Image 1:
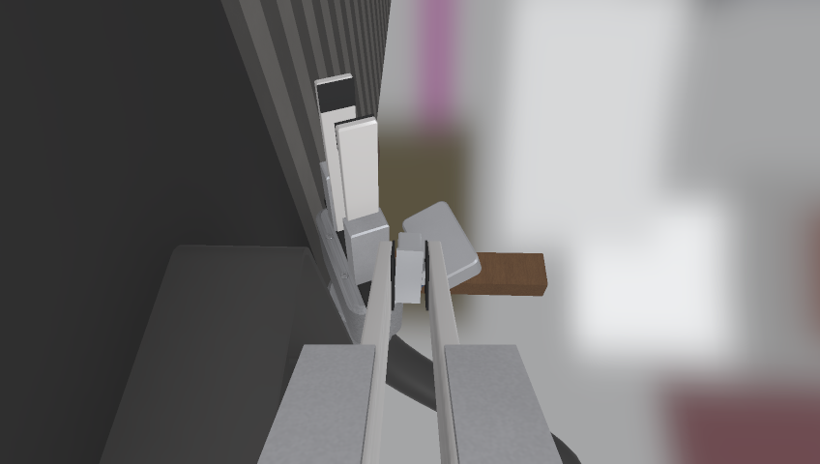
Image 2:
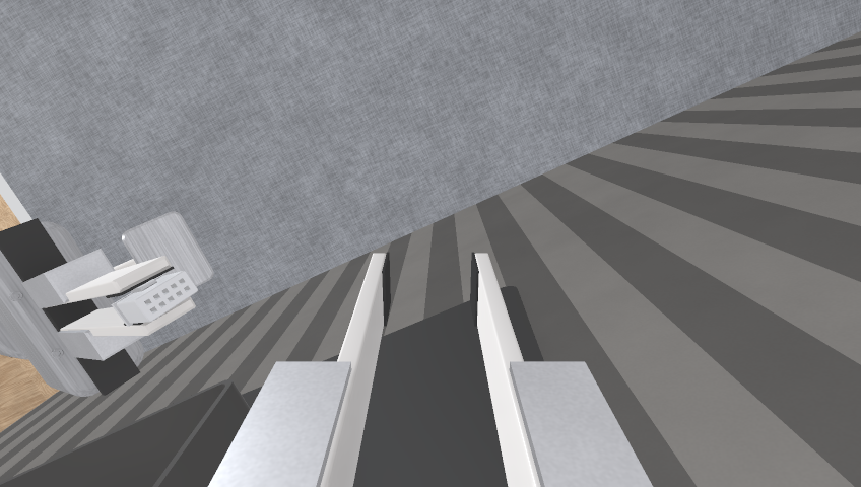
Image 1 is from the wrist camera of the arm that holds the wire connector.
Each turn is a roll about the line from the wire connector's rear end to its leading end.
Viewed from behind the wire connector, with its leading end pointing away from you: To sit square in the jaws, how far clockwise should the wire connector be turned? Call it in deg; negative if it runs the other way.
-3
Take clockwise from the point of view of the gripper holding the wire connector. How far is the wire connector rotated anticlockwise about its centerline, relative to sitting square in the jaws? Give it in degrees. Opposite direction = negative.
-3
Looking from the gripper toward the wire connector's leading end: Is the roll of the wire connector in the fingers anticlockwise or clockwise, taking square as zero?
clockwise
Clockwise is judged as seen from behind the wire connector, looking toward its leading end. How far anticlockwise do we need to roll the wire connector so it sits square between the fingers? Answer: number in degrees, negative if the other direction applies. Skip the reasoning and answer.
3
